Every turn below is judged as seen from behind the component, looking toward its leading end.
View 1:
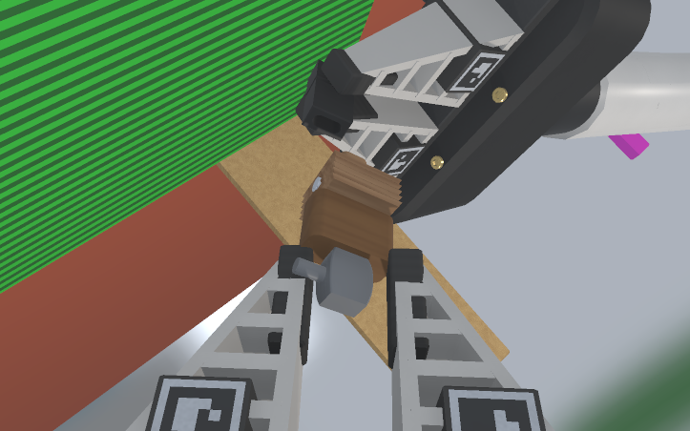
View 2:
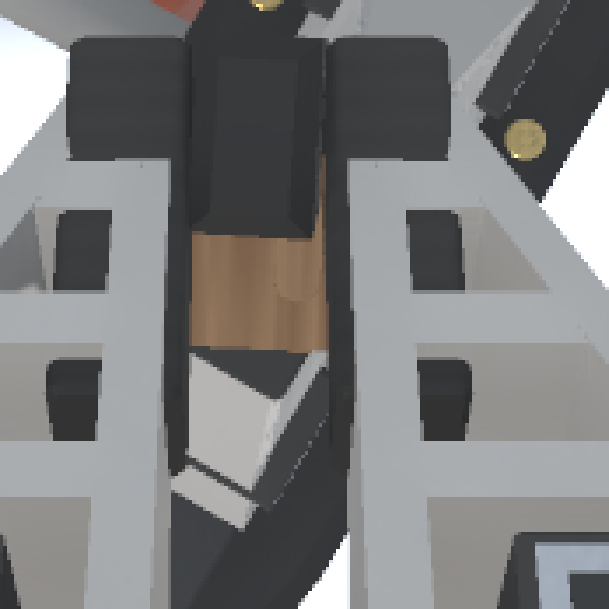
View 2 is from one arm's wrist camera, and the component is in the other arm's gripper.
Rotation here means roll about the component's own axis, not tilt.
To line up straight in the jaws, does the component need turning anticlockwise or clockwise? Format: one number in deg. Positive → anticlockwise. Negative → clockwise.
28.0
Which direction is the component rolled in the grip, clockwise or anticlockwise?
Clockwise
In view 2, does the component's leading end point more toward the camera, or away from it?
Toward
